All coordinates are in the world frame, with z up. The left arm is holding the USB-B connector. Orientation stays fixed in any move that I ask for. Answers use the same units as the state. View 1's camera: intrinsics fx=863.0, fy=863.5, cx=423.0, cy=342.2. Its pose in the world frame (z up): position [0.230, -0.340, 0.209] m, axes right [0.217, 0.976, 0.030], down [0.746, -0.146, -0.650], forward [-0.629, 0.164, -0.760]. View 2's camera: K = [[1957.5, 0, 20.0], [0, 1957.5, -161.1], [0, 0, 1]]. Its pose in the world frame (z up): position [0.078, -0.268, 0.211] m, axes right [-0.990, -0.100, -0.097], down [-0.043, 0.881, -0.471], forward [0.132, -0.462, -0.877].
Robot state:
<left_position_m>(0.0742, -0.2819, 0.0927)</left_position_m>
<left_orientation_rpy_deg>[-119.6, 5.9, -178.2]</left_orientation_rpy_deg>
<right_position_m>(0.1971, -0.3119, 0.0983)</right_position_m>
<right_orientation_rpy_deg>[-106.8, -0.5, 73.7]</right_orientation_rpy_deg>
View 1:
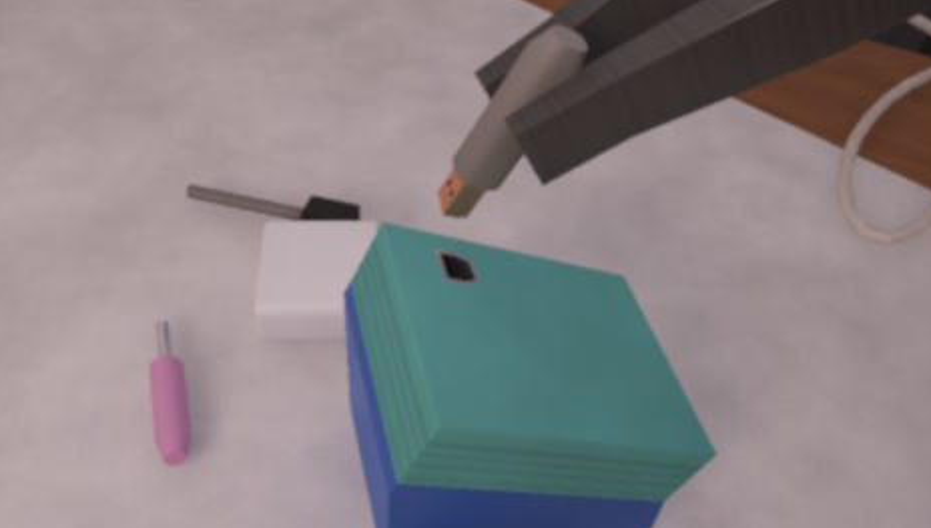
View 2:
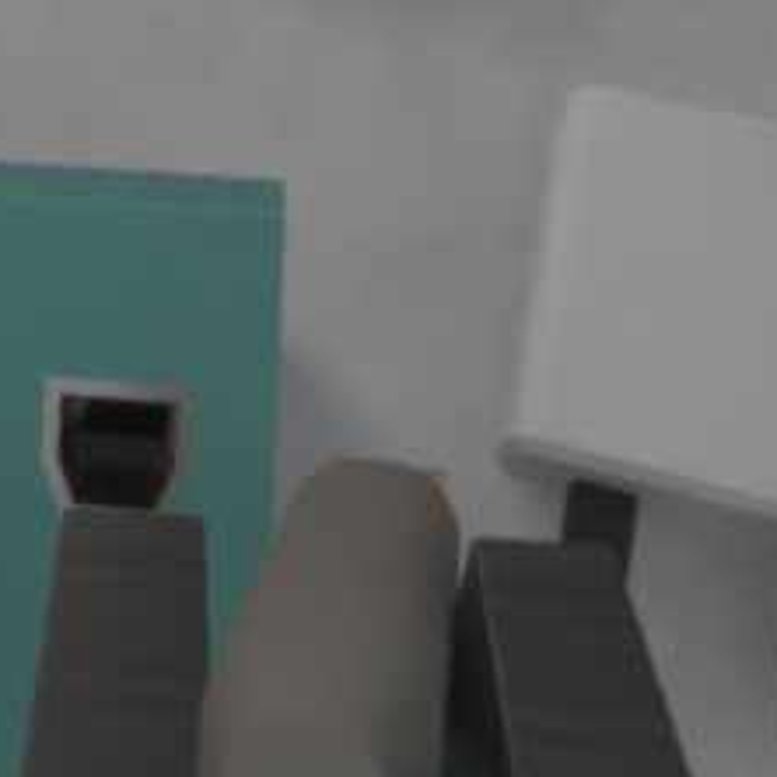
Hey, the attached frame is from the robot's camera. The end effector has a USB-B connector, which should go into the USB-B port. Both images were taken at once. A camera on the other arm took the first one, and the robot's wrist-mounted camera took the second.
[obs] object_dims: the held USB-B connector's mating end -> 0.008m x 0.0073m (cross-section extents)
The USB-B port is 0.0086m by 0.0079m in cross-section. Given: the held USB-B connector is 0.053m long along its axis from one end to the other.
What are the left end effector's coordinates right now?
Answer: (0.0742, -0.2819, 0.0927)
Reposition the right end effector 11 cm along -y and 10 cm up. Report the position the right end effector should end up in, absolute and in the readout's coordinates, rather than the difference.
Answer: (0.1971, -0.4219, 0.1983)
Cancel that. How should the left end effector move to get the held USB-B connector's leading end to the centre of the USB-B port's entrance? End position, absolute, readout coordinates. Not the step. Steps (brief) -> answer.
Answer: Now at (0.0742, -0.2819, 0.0927)
Move by (0.0191, -0.0031, -0.0026)
x: 0.0742 + 0.0191 = 0.0933
y: -0.2819 - 0.0031 = -0.2850
z: 0.0927 - 0.0026 = 0.0901
Final answer: (0.0933, -0.2850, 0.0901)
